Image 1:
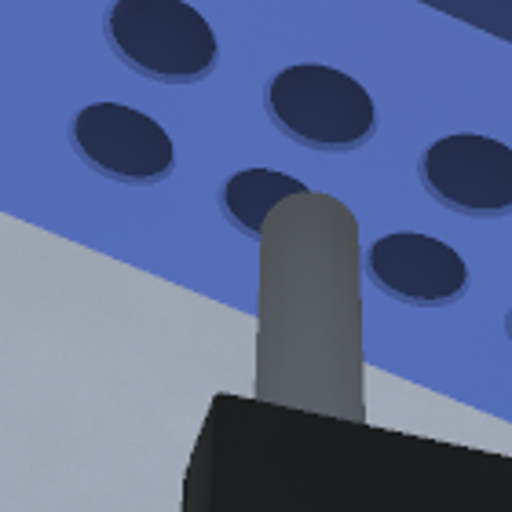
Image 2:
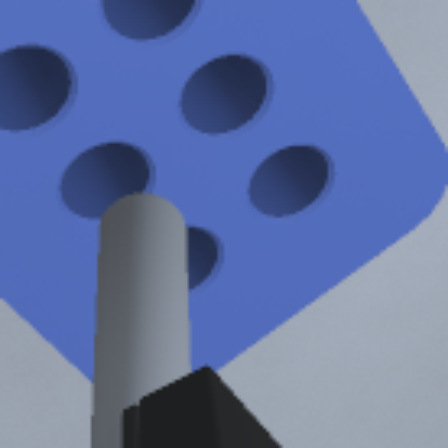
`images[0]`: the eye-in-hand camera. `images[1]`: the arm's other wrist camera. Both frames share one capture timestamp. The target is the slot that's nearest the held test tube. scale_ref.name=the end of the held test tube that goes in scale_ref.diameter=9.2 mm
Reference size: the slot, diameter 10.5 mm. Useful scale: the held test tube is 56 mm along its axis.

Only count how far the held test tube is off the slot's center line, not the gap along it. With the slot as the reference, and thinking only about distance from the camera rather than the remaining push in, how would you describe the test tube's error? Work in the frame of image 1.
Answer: Further from the camera than the target

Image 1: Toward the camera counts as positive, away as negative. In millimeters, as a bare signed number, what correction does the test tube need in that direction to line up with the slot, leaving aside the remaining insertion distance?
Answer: 2.2

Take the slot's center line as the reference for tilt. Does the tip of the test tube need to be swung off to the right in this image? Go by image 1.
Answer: Yes.

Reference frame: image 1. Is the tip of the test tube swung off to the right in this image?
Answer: No.

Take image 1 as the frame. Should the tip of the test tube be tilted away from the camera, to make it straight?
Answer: No

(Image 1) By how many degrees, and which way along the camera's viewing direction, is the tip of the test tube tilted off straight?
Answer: 15° away from the camera

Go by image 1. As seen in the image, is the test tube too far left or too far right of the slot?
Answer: Too far right

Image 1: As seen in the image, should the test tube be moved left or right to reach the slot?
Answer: Left
